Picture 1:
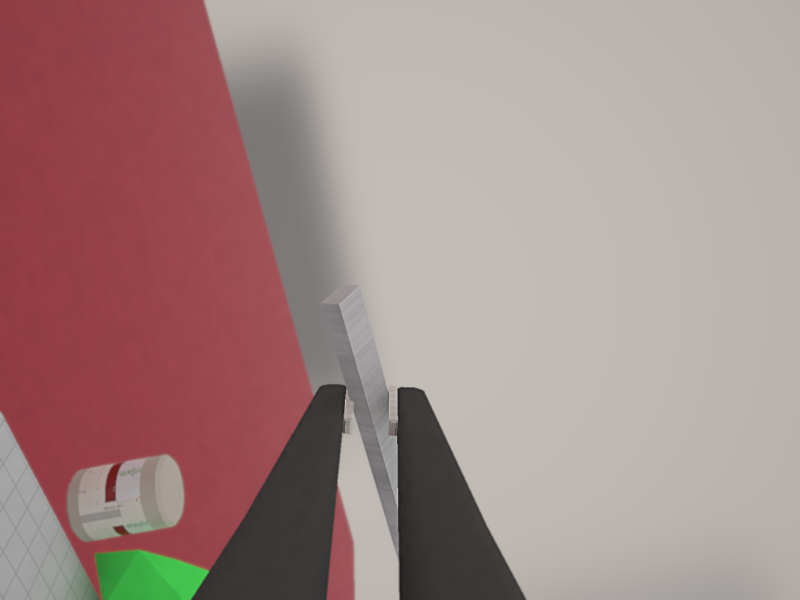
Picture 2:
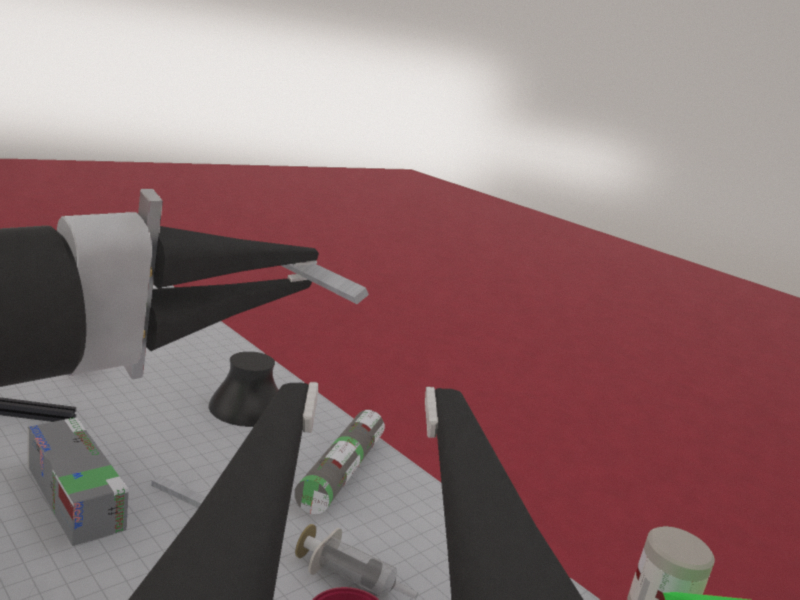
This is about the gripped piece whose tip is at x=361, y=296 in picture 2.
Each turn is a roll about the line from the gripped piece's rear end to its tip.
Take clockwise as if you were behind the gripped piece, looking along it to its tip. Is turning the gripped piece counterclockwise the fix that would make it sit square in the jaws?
Yes
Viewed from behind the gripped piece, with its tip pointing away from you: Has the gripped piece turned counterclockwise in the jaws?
No
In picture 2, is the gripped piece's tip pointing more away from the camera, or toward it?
Toward
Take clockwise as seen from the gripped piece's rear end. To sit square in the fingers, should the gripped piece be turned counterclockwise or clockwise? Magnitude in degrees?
Counterclockwise, 30°
